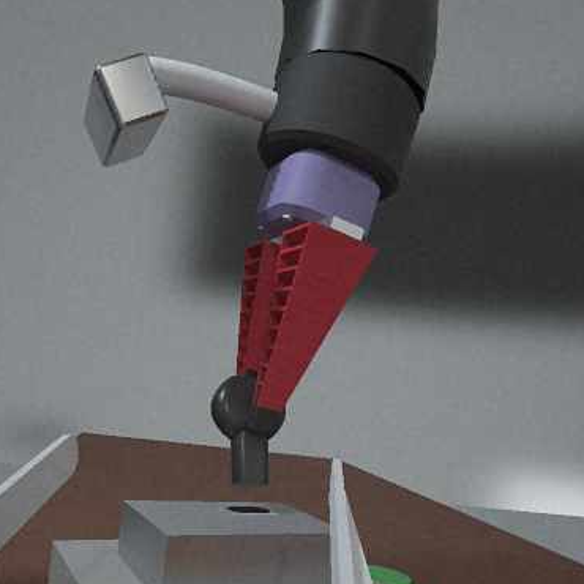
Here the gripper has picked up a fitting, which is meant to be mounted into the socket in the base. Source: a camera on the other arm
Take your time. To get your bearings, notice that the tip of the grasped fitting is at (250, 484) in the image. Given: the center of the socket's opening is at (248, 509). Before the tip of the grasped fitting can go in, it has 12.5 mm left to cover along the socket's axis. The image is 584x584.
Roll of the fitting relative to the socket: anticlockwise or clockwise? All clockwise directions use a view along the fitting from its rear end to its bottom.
clockwise

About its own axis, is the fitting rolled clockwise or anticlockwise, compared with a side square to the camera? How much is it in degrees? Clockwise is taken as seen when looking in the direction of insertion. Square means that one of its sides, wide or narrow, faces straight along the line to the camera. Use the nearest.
anticlockwise, 21°

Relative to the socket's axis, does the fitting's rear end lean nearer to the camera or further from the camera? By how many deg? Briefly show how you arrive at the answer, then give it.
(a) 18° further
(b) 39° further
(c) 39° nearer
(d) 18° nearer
If it were straight, the fitting would be seen about 81° from end-on
It's seen about 99° from end-on
Its rear end leans 99 - 81 = 18° further from the camera, so its bottom points nearer to the camera
=> a

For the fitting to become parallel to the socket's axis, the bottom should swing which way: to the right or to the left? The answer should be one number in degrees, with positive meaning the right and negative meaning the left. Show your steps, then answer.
Bottom at (250, 484)
50 mm back along its center line: (248, 390)
If it were straight, that would be at (262, 385)
The difference has a component of 14.5 px to the left
At about 1.96 px/mm, that's 14.5 / 1.96 = 7.4 mm
Its rear end leans asin(7.4 / 50) = 9° that way, so its bottom points to the right
=> -9

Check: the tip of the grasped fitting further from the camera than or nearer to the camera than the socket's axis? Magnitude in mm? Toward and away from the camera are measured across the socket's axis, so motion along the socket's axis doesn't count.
Hard to tell from this view: somewhere between 1.0 mm nearer and 15.0 mm further. A closer look or another angle would help.

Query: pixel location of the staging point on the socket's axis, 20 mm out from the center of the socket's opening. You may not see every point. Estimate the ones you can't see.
(253, 470)

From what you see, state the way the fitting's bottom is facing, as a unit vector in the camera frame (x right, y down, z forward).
[0.03, 0.97, -0.25]

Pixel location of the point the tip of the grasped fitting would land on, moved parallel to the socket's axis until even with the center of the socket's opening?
(247, 508)

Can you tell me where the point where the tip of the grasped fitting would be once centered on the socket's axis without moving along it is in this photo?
(251, 485)
